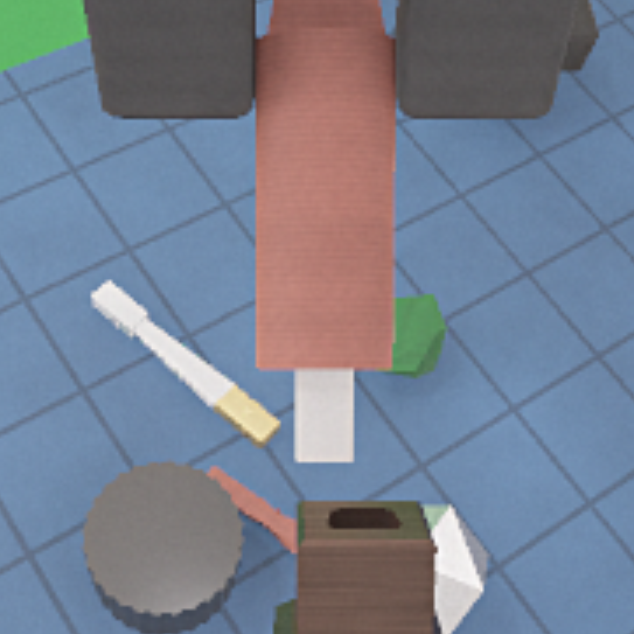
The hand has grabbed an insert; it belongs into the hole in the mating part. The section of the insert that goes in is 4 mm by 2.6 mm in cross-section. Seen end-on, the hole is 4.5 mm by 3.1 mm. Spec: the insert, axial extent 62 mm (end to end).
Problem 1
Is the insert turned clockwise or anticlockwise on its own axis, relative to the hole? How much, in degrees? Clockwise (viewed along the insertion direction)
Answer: Unclear from this view: probably between 14.0° clockwise and 15.0° anticlockwise. A closer look or another angle would help.

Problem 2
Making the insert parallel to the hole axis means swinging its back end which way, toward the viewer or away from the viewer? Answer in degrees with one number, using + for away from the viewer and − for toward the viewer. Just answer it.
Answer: -12.9

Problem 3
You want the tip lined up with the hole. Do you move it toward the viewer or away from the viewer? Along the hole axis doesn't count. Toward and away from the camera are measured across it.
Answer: Toward

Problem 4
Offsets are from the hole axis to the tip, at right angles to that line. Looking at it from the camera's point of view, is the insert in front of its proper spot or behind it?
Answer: behind

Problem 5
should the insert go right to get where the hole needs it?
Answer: yes

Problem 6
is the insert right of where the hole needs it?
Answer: no
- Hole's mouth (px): (363, 518)
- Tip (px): (324, 460)
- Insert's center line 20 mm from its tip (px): (325, 170)
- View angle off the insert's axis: 82.9°
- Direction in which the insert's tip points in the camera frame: [0.00, 1.00, 0.09]

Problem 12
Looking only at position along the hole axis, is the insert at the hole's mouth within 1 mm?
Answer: Yes
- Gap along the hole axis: 0.4 mm
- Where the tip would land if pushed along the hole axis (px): (324, 465)
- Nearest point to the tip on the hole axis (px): (363, 512)
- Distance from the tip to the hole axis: 9.5 mm
